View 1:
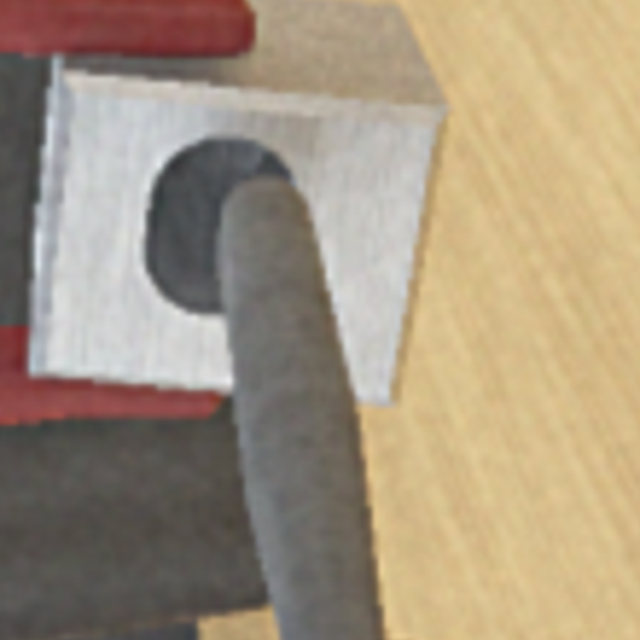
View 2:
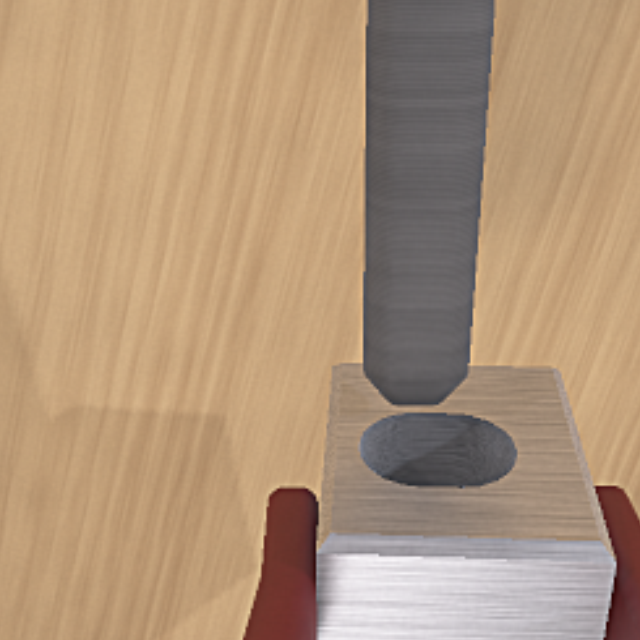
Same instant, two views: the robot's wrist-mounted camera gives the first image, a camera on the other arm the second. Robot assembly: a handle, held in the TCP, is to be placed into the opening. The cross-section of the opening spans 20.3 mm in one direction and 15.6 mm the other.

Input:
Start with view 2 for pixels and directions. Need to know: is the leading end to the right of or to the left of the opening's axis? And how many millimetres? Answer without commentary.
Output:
left, 3.3 mm

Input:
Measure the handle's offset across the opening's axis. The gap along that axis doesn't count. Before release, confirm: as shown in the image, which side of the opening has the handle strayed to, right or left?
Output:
Left

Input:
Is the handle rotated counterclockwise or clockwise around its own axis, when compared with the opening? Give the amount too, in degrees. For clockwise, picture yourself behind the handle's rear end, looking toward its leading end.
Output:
counterclockwise, 3.8°

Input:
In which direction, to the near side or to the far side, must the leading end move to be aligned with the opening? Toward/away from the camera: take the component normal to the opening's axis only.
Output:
near side

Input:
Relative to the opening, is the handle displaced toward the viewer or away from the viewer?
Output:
Away from the viewer
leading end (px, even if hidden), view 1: (261,225)
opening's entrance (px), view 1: (220,228)
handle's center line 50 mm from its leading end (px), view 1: (303,460)
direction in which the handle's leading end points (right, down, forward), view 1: [0.02, -0.37, 0.93]
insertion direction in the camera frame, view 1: [0.01, -0.37, 0.93]
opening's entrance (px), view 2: (437,448)
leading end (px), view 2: (414,394)
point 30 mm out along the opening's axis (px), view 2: (448,237)
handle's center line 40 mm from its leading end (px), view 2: (427,94)
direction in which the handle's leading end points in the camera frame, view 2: [0.01, 0.88, 0.47]
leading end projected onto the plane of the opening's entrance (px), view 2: (413,432)
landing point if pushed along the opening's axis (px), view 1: (257,204)
